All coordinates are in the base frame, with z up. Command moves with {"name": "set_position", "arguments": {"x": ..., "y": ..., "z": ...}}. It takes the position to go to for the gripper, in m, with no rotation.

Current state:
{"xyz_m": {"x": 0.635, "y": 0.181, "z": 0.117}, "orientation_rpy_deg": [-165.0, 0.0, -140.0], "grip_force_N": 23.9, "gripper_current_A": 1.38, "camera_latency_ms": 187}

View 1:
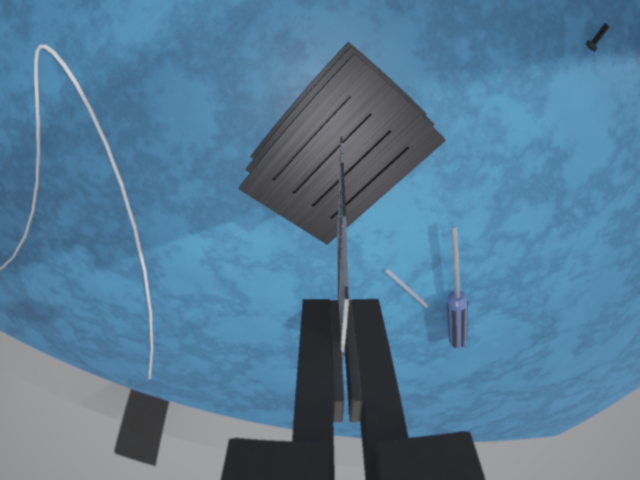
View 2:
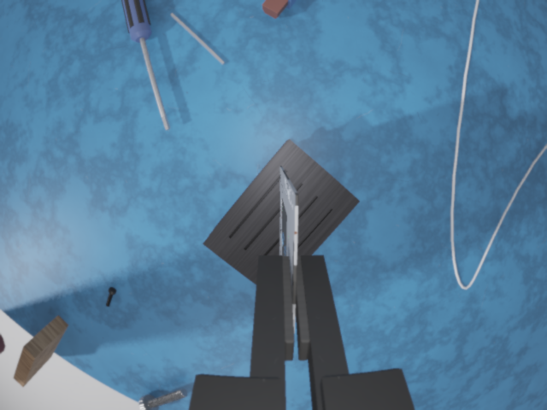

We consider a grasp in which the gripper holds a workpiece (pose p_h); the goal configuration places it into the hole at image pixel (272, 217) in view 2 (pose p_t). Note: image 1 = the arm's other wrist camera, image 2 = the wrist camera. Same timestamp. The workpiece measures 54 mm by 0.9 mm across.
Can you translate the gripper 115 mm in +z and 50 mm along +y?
{"name": "set_position", "arguments": {"x": 0.635, "y": 0.231, "z": 0.232}}
